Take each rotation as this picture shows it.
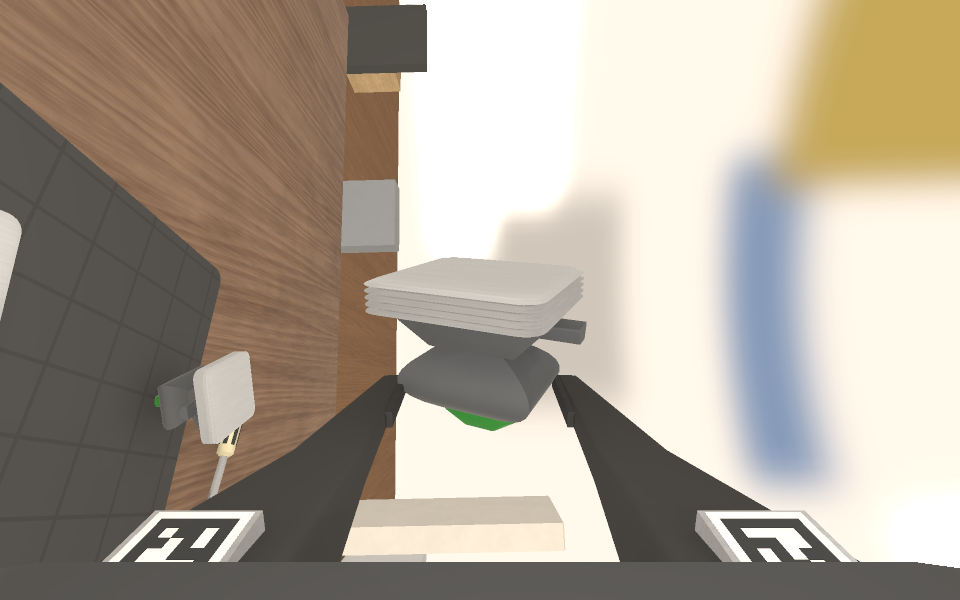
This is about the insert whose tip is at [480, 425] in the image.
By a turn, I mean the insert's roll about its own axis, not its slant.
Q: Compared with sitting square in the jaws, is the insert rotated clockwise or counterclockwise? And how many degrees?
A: Clockwise, 25°
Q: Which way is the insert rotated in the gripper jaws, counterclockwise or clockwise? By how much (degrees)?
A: Clockwise, 25°
